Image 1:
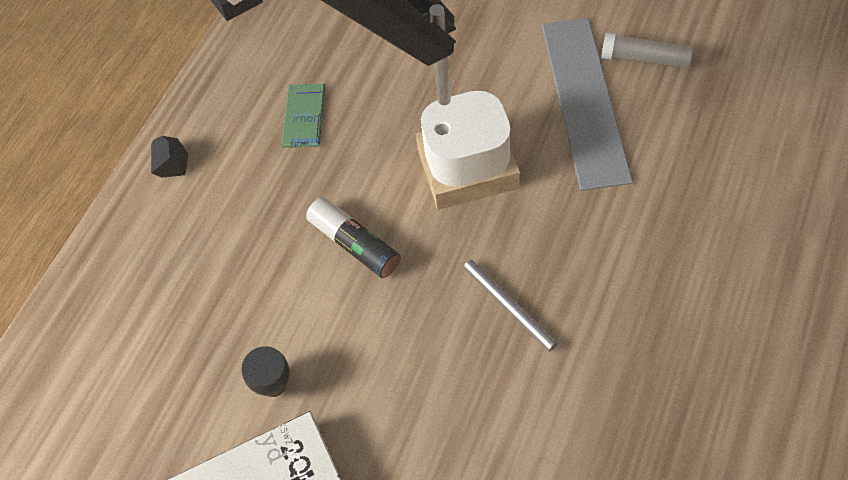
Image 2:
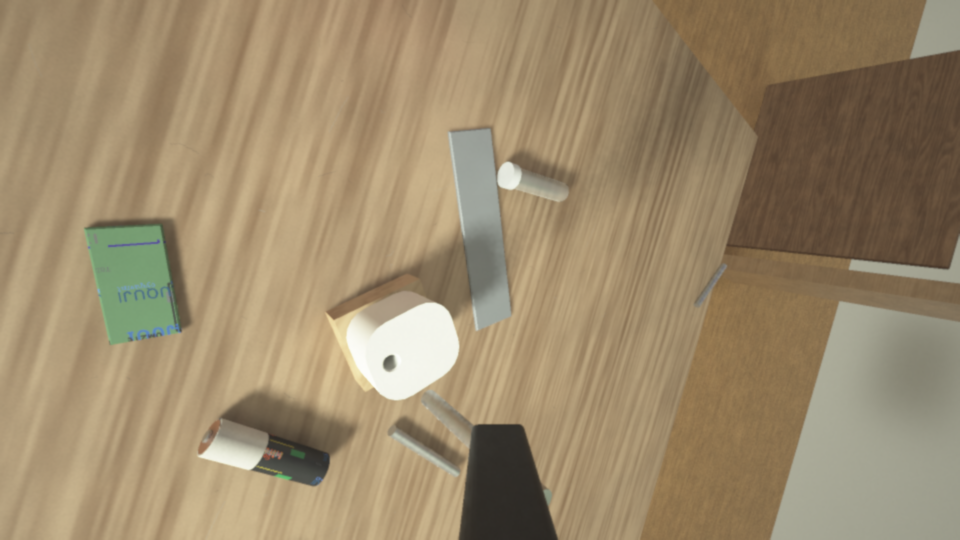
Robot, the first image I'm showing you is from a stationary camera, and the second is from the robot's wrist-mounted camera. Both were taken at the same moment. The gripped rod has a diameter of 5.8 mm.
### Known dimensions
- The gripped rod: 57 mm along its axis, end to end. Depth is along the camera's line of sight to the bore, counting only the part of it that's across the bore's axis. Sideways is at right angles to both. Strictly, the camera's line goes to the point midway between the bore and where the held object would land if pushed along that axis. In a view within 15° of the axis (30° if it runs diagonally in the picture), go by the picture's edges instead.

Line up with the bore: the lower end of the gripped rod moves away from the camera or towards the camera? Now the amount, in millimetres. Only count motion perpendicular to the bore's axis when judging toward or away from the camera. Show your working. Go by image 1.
Image 1: tip at x=444, y=100, bore at x=442, y=128
Image 2: tip at x=428, y=397, bore at x=391, y=362
Let g be the gap along the axis, d the offset away from image 1's camera, and s the offset to the right in image 1
s ≈ 2.2 mm
In image 1 it looks 12.3 mm out along the axis: 0.59 g + 0.8 d = 12.3
In image 2 it looks 17.8 mm out along the axis: 0.53 g - 0.71 d + 0.46 s = 17.8
Solving: g = 26.3 mm, d = -4.0 mm
So: 4.0 mm away
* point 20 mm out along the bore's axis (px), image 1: x=439, y=102
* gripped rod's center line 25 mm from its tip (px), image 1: x=441, y=63
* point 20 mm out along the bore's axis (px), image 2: x=413, y=382
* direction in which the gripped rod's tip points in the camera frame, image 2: [-0.58, -0.16, 0.80]
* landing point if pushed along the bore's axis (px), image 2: x=397, y=370
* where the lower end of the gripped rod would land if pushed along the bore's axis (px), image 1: x=447, y=135
